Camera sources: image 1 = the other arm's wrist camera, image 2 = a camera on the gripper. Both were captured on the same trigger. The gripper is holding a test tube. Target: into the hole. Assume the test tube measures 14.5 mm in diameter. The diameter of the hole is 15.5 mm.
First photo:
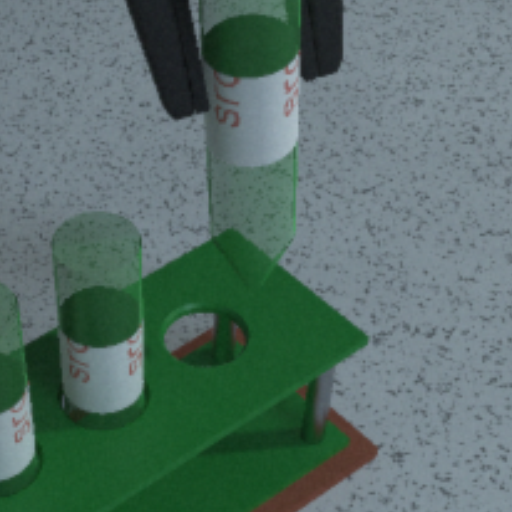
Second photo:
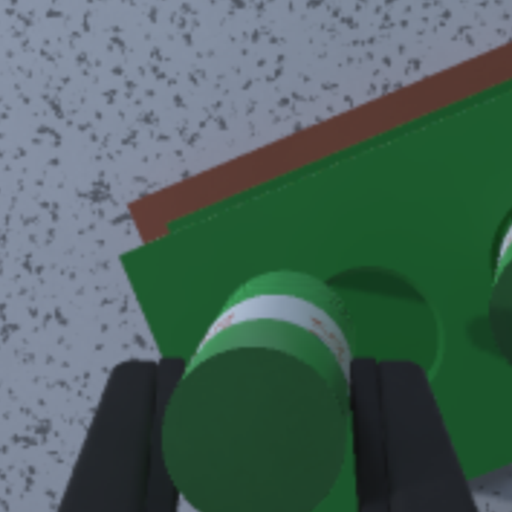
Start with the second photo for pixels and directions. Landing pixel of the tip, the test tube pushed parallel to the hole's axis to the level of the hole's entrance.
(307, 301)
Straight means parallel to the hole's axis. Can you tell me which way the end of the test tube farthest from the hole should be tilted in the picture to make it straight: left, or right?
Left
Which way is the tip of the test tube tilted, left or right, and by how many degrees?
Left, 5 degrees
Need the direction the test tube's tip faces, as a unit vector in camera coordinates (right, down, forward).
[0.05, -0.02, 1.00]
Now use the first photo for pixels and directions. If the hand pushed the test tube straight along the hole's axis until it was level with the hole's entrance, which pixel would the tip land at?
(248, 342)
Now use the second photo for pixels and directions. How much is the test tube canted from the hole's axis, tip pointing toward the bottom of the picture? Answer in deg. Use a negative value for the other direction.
2
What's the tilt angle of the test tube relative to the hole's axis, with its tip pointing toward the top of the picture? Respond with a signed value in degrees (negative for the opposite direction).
-2
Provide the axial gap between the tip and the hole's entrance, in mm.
15.9 mm
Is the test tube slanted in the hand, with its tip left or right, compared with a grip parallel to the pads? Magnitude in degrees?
right, 3°
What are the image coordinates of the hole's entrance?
(370, 339)
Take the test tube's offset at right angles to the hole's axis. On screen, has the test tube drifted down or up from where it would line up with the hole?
Up
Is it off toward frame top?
Yes
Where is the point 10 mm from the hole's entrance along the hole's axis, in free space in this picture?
(362, 354)
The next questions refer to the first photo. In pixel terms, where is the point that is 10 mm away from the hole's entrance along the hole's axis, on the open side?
(206, 296)
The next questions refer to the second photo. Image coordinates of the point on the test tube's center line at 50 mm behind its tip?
(266, 400)
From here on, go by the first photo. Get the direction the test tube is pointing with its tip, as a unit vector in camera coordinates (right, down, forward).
[0.09, 0.56, 0.82]
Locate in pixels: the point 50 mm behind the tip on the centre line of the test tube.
(250, 51)
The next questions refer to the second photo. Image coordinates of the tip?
(290, 324)
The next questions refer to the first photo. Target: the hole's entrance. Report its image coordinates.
(204, 334)
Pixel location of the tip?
(253, 281)
